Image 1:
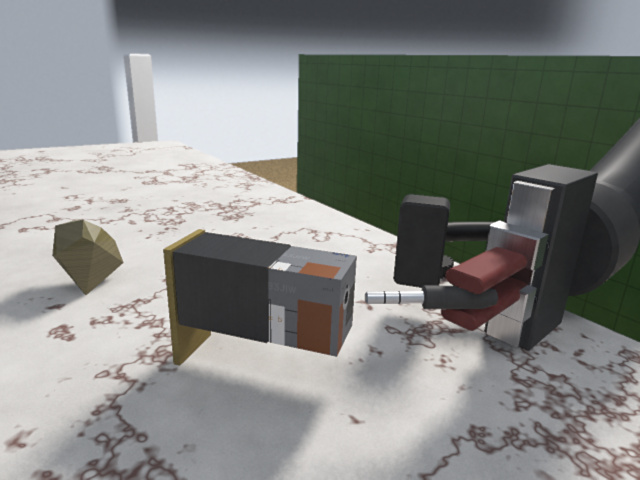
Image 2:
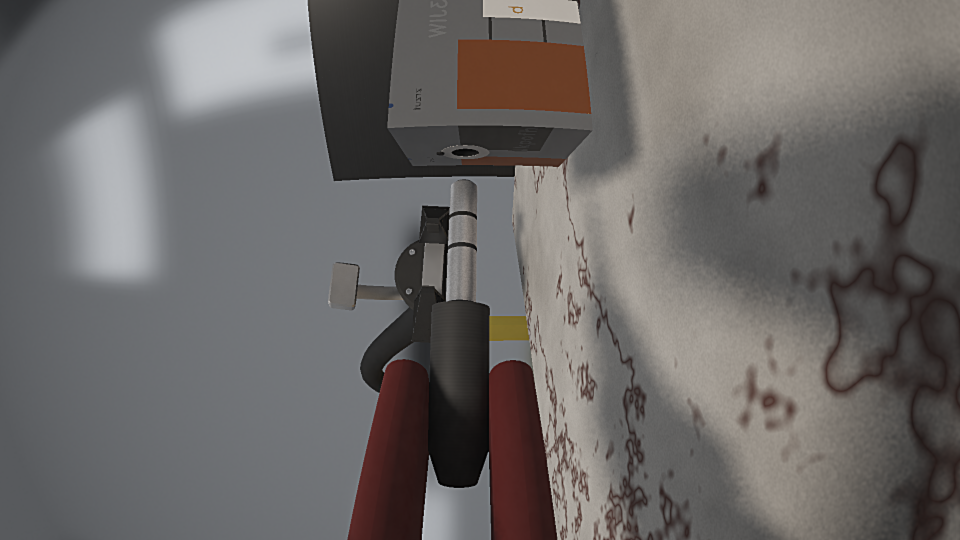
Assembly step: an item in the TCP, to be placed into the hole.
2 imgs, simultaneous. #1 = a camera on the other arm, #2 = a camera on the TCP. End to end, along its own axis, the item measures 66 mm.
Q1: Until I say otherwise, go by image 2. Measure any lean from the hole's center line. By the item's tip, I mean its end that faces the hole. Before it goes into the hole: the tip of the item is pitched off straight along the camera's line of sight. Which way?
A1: Away from the lens
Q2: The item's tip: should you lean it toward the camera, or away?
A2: toward
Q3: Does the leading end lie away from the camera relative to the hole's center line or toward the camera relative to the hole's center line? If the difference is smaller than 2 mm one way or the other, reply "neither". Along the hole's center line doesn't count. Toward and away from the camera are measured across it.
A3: toward
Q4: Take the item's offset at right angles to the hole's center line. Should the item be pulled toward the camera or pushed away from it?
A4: pushed
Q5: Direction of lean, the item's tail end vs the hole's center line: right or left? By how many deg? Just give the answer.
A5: left, 1°
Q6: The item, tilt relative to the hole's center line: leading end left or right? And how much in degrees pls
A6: right, 1°
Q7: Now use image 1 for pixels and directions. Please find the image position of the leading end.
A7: [365, 297]
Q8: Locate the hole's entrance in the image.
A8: [346, 297]
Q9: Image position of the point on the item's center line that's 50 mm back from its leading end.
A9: [462, 297]
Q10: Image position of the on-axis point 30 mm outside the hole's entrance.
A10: [406, 308]
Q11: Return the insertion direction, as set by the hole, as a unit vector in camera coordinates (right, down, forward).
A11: [-0.95, -0.14, 0.27]
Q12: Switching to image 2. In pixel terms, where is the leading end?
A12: [464, 184]
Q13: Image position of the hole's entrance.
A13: [465, 152]
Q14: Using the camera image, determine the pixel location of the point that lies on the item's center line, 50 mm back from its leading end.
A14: [458, 404]
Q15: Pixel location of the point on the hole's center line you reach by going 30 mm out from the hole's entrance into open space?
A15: [465, 271]
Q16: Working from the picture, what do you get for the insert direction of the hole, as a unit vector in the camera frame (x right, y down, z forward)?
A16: [0.00, -1.00, -0.03]
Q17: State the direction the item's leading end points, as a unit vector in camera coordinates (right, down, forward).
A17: [0.01, -0.95, 0.32]
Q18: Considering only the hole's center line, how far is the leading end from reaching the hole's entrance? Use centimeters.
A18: 0.9 cm
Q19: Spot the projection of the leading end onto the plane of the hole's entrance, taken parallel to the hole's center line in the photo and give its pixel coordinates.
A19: [464, 148]
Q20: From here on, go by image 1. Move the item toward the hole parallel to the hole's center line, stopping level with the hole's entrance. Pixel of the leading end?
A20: [347, 294]
